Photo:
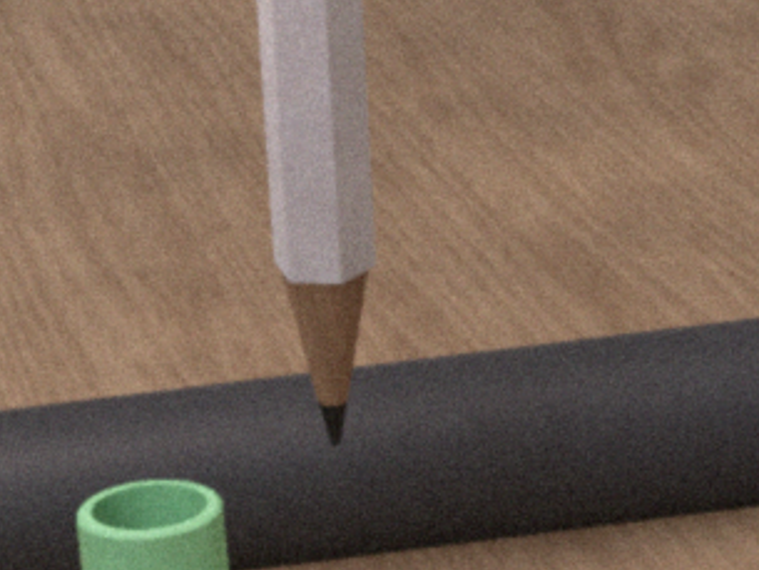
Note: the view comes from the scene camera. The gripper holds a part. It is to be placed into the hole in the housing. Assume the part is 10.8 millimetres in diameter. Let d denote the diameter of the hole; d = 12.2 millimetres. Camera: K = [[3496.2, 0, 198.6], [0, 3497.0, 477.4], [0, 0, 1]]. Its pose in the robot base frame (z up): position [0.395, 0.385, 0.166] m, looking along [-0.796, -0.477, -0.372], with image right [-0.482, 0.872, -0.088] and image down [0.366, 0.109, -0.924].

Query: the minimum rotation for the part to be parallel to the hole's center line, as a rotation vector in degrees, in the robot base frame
[4, -6, 0]
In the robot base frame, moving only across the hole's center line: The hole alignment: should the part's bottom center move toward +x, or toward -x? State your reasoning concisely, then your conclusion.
Move to the right ≈ -20.1 mm, along [-0.50, 0.86, 0.00]
Move away from the viewer ≈ -12.8 mm, along [-0.86, -0.50, 0.00]
x: -20.1 × -0.5 + -12.8 × -0.86 = 21.1 mm
Answer: +x
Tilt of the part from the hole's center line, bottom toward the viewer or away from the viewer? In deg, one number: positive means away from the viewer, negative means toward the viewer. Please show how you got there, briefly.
If it were straight, the part would be seen about 69° from end-on
It's seen about 61° from end-on
Its upper end leans 69 - 61 = 8° toward the viewer, so its bottom points away from the viewer
Answer: +8
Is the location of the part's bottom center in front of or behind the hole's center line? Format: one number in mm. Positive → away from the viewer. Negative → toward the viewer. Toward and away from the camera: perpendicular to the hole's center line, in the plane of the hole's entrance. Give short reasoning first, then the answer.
Bottom at (335,442), hole at (149,506)
Gap along the axis ≈ 0.2 mm
Pushed straight in, it lands at (335,444)
Its miss has a component of 45.3 px away from the viewer
Scale that way ≈ 3.55 px/mm
Offset = 45.3 / 3.55 = 12.8 mm
Answer: +12.8
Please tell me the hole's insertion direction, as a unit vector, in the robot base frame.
[0.00, 0.00, -1.00]
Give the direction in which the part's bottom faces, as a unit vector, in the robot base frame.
[-0.10, -0.07, -0.99]
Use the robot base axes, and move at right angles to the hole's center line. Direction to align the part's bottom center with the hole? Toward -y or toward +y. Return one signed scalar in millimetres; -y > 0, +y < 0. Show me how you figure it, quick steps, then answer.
Move to the right ≈ -20.1 mm, along [-0.50, 0.86, 0.00]
Move away from the viewer ≈ -12.8 mm, along [-0.86, -0.50, 0.00]
y: -20.1 × 0.86 + -12.8 × -0.5 = -10.9 mm
Answer: +10.9
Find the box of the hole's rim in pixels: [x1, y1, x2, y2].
[90, 484, 207, 529]
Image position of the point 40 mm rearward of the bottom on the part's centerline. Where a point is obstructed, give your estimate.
(314,95)
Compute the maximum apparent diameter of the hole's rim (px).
117 px
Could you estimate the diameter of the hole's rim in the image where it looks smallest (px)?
44 px
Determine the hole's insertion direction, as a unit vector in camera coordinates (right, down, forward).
[0.09, 0.92, 0.37]
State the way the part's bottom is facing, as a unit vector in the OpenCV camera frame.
[0.07, 0.87, 0.48]
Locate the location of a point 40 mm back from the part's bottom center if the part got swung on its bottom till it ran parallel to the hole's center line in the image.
(306,79)
